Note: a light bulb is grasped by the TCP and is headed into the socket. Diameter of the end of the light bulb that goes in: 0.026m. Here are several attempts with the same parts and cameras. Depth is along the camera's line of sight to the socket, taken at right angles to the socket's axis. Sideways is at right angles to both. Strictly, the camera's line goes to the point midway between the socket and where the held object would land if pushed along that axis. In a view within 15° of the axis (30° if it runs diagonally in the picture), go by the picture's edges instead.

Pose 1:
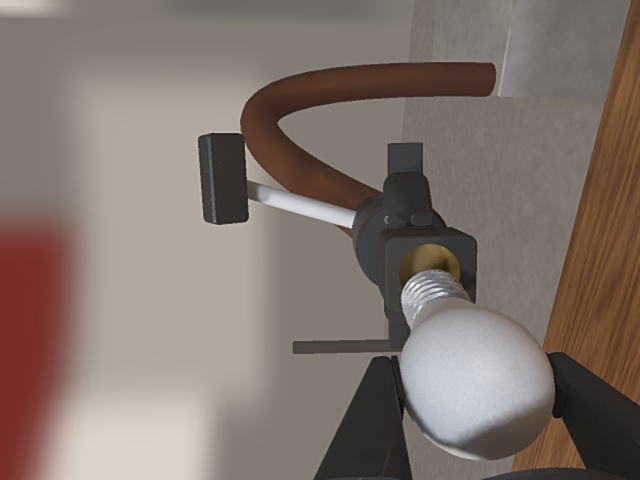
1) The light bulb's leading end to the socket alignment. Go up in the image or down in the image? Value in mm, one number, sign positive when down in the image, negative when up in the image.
-6
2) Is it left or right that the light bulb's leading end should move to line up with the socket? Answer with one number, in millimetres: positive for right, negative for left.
2
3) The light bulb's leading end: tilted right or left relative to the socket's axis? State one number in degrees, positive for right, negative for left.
0.1
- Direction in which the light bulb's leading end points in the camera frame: [0.01, -0.34, 0.94]

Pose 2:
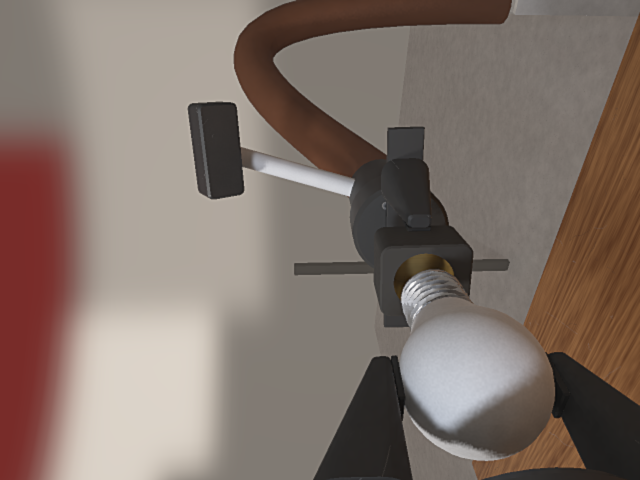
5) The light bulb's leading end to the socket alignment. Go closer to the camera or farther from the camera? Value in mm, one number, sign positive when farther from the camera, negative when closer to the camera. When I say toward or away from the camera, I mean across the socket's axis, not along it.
0
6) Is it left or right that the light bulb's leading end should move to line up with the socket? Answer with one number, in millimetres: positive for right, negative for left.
0
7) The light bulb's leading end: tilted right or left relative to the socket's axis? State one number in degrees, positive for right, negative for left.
0.0
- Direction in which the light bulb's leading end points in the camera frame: [0.01, -0.34, 0.94]

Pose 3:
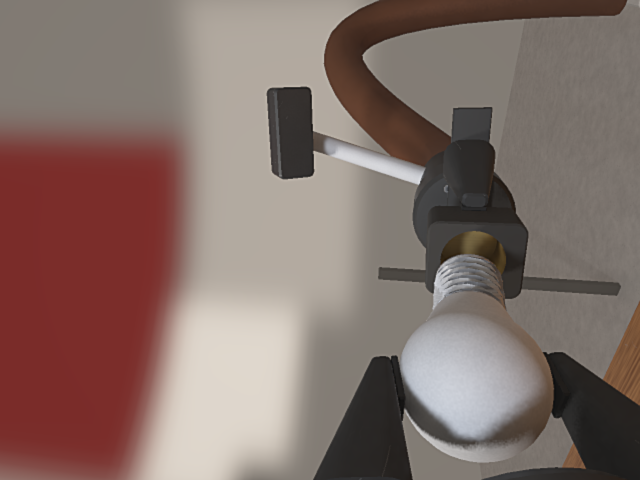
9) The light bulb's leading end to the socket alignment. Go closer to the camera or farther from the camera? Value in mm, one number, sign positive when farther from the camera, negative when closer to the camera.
-2
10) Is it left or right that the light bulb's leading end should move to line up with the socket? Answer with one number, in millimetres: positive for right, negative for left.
4
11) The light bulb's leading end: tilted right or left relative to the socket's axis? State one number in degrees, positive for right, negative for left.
5.6
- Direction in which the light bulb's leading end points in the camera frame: [0.25, -0.50, 0.83]

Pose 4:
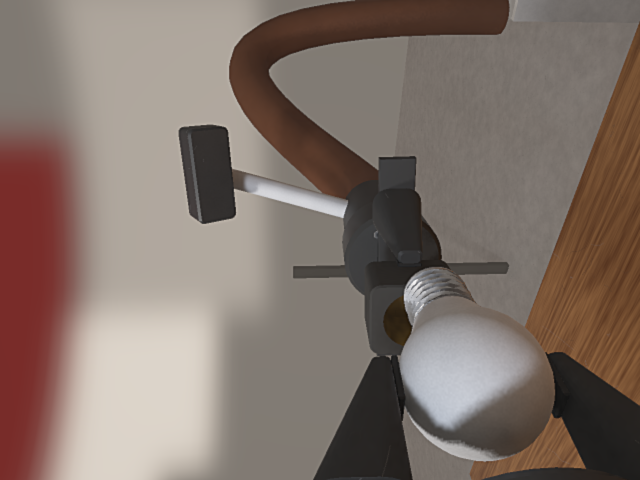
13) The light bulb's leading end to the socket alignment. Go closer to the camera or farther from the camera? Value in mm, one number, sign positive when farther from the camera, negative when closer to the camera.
12
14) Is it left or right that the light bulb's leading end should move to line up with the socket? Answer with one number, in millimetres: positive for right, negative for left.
-12
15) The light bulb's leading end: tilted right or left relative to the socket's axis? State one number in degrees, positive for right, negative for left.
1.6
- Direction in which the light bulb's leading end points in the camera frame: [0.02, -0.37, 0.93]

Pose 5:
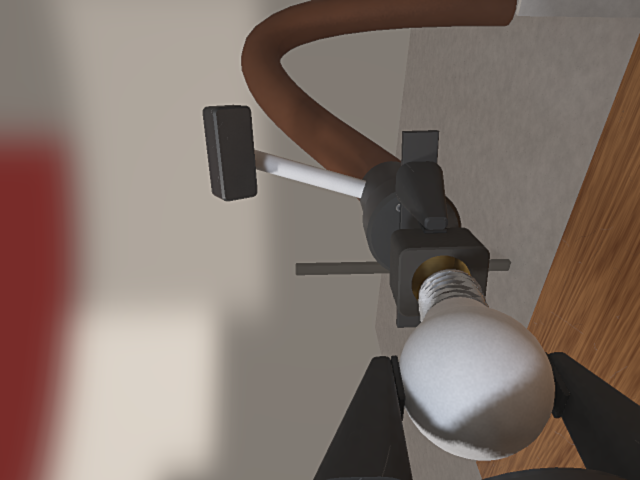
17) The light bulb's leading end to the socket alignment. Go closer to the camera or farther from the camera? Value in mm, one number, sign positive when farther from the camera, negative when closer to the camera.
3
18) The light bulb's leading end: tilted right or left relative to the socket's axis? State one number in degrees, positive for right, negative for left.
6.9
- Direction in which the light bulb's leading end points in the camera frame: [0.14, -0.34, 0.93]

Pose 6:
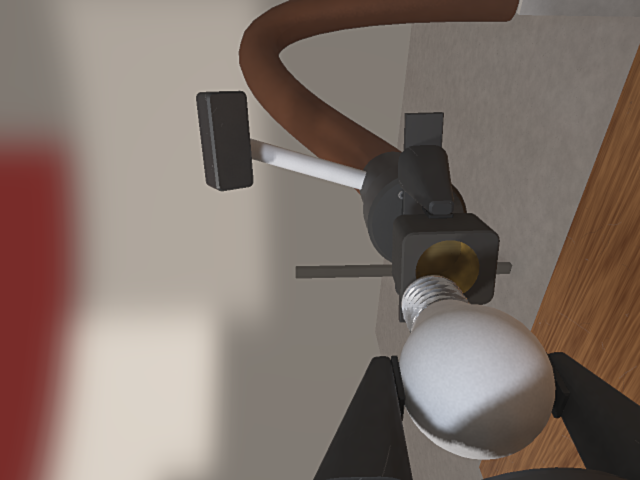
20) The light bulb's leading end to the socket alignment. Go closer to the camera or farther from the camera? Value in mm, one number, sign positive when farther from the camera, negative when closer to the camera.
-6
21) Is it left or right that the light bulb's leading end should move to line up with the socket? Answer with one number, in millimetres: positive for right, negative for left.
12
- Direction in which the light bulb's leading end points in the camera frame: [0.01, -0.29, 0.96]

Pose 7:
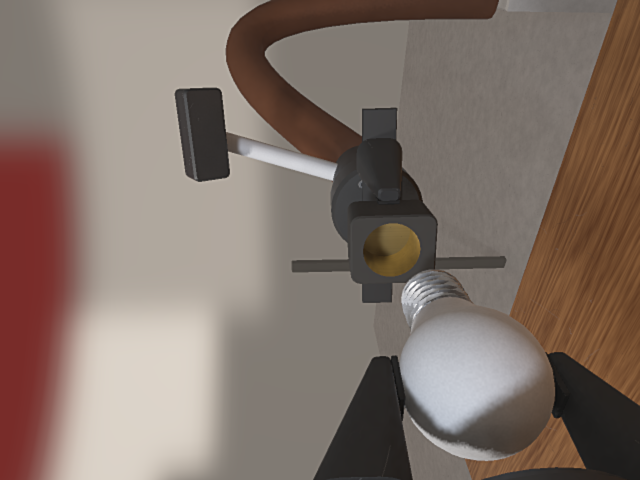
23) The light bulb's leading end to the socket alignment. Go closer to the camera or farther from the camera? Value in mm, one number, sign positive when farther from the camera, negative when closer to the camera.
-13
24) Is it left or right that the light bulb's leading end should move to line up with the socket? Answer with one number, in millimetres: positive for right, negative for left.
-8
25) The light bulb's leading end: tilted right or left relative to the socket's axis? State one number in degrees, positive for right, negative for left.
0.0
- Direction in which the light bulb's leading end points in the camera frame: [0.01, -0.34, 0.94]

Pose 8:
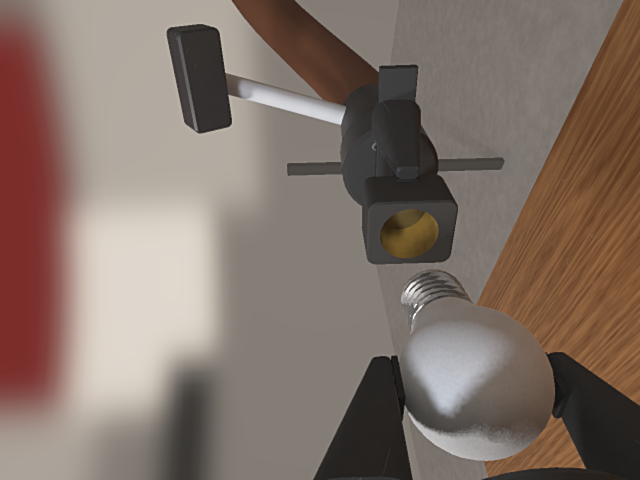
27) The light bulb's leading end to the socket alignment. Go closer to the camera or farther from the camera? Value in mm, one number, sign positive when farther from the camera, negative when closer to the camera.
-11
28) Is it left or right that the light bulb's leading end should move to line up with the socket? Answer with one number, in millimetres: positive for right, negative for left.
-1
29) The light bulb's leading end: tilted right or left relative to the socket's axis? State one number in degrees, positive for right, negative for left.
-4.1
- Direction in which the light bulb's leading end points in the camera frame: [0.01, -0.34, 0.94]
